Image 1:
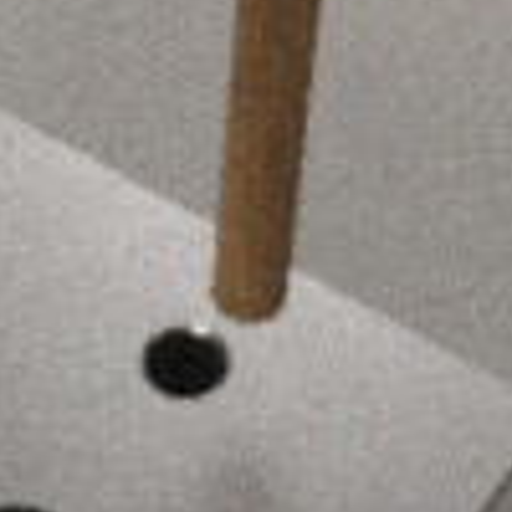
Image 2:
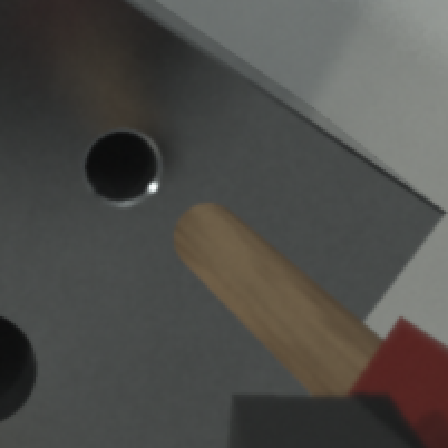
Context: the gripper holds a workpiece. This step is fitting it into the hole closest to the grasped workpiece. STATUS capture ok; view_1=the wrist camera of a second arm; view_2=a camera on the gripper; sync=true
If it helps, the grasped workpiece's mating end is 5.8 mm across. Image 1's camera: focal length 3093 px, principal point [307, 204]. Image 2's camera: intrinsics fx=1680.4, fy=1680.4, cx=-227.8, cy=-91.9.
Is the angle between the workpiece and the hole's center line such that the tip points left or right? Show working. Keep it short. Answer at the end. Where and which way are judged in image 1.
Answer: Tip at [249, 295]
30 mm back along its center line: [277, 17]
If it were straight, that would be at [256, 30]
The difference has a component of 21.0 px right
At about 14.69 px/mm, that's 21.0 / 14.69 = 1.4 mm
Its rear end leans asin(1.4 / 30) = 3° that way, so its tip points left
Final answer: Left

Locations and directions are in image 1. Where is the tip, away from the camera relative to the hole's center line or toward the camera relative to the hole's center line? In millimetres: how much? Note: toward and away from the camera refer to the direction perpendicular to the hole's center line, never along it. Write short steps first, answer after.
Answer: Image 1: tip at [249, 295], hole at [185, 361]
Image 2: tip at [208, 237], hole at [122, 167]
Let g be the gap along the axis, d the offset away from image 1's camera, and s the offset to the right in image 1
s ≈ 4.8 mm
In image 1 it looks 5.0 mm out along the axis: 0.58 g + 0.81 d - 0.01 s = 5.0
In image 2 it looks 8.5 mm out along the axis: 0.33 g - 0.76 d + 0.55 s = 8.5
Solving: g = 12.1 mm, d = -2.4 mm
Final answer: 2.4 mm toward

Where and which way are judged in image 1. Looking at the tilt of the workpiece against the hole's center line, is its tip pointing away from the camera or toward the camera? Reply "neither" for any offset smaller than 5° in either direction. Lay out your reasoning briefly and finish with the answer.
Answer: Tip at [249, 295]
30 mm back along its center line: [277, 17]
If it were straight, that would be at [256, 30]
The difference has a component of 14.5 px away from the camera
At about 10.98 px/mm, that's 14.5 / 10.98 = 1.3 mm
Its rear end leans asin(1.3 / 30) = 2° that way, so its tip points toward the camera
Final answer: neither

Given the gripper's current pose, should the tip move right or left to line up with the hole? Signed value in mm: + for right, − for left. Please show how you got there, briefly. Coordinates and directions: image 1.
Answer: Tip at [249, 295], hole at [185, 361]
Gap along the axis ≈ 12.1 mm
Pushed straight in, it lands at [246, 387]
Its miss has a component of 61.0 px right
Scale that way ≈ 12.7 px/mm
Offset = 61.0 / 12.7 = 4.8 mm
Final answer: -4.8
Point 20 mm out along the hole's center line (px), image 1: [185, 204]
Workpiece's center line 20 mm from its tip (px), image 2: [291, 315]
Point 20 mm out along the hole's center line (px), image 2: [172, 239]
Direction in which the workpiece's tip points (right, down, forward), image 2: [-0.04, -0.08, 1.00]
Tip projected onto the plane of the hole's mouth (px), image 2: [174, 193]

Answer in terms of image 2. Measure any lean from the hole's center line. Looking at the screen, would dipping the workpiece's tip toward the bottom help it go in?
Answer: No

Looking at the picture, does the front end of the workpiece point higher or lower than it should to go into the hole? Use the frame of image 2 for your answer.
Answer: lower

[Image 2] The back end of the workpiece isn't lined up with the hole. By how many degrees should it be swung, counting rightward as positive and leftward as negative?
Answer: -3°

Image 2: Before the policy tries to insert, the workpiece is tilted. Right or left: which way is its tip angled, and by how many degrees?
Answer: Left, 3 degrees

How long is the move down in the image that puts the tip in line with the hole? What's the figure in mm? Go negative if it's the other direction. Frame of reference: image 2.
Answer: -2.4

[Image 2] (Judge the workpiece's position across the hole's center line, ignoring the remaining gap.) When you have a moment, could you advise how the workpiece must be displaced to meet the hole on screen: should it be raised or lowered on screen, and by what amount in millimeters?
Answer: Raised, 2.4 mm
